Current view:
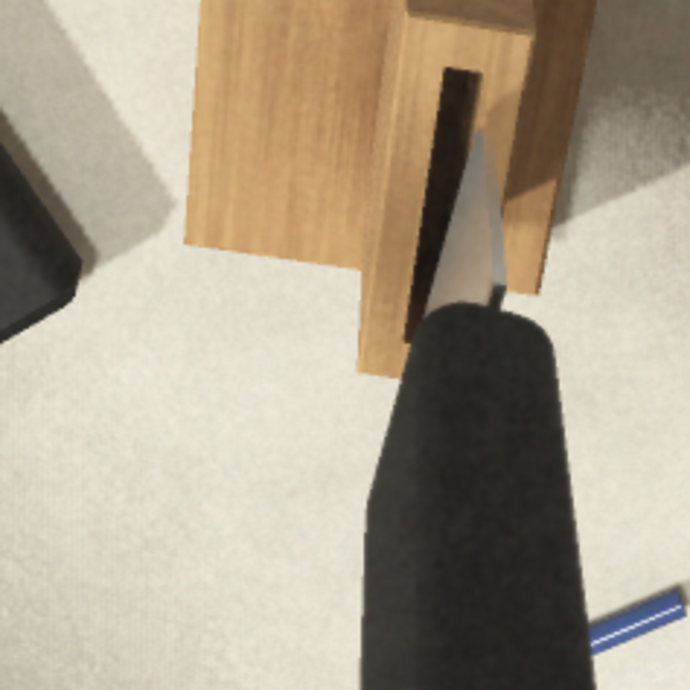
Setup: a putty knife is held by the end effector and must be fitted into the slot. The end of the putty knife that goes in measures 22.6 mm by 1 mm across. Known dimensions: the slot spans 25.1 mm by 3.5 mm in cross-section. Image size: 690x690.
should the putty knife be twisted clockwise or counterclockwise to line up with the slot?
counterclockwise

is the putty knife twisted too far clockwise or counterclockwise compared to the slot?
clockwise

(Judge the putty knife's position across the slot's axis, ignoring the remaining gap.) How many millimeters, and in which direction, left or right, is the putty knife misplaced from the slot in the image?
0.7 mm, right

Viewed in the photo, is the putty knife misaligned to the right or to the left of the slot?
Right

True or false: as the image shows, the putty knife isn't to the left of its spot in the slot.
True
